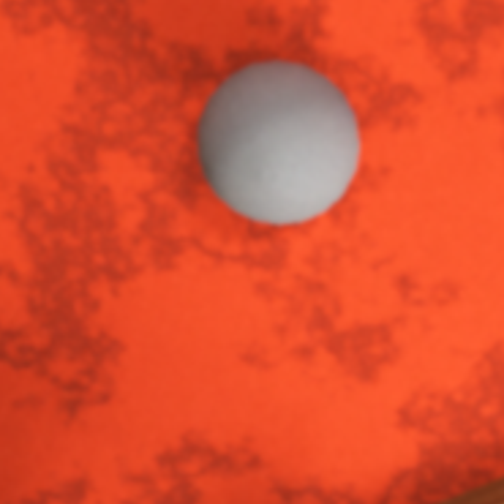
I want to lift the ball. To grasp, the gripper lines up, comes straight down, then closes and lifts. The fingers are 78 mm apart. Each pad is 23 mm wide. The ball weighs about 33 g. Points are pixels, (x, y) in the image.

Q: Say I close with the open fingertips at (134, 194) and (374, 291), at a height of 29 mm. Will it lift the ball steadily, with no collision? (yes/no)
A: no
